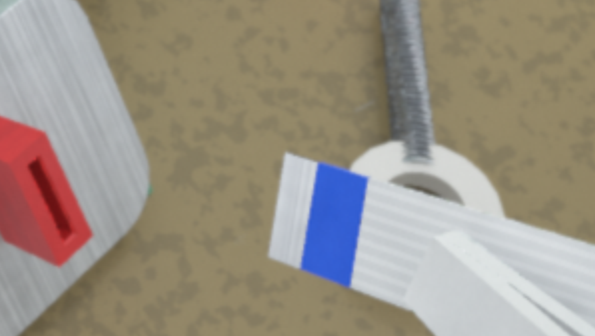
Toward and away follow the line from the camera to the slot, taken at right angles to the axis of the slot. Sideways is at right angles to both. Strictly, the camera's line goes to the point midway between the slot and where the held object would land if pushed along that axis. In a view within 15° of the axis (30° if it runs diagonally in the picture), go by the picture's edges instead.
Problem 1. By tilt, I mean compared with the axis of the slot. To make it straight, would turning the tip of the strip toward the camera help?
No
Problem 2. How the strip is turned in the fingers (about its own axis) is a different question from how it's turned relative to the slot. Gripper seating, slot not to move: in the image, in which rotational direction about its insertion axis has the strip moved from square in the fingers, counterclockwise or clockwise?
Clockwise
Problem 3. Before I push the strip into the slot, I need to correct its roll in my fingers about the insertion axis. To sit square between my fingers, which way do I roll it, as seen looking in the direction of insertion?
Counterclockwise
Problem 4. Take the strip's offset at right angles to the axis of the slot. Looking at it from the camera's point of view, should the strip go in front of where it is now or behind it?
front
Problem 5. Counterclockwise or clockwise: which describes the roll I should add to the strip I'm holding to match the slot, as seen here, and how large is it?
Counterclockwise, 39°.
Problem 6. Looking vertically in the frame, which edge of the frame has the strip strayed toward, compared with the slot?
The top edge
